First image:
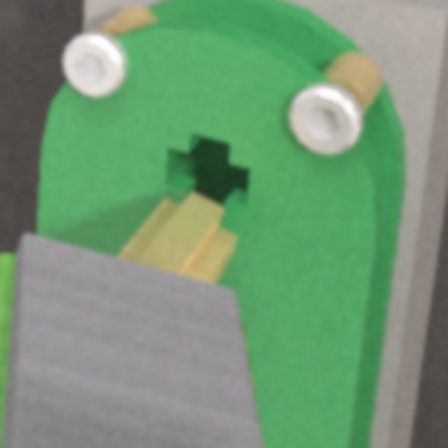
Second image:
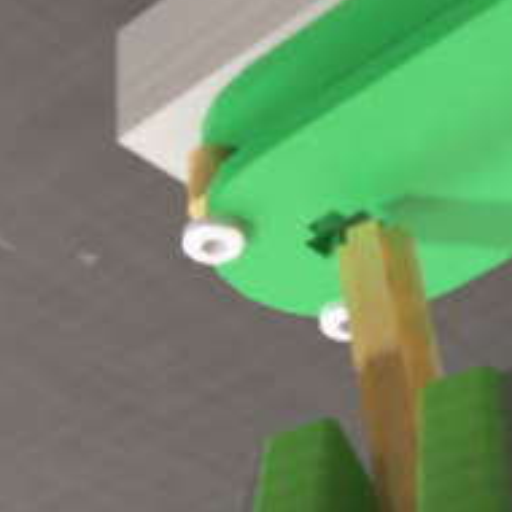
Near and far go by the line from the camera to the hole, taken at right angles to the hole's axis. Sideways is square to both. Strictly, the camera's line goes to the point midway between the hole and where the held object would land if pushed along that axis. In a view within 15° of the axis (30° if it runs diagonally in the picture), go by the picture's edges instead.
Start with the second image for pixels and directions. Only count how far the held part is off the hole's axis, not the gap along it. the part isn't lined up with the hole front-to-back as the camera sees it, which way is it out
forward, toward the camera

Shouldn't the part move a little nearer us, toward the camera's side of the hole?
No

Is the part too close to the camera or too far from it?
Too close

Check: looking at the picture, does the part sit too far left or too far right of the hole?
Too far right

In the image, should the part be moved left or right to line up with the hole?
Left

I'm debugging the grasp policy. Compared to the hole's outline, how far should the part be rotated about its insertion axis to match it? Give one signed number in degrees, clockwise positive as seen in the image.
-15°
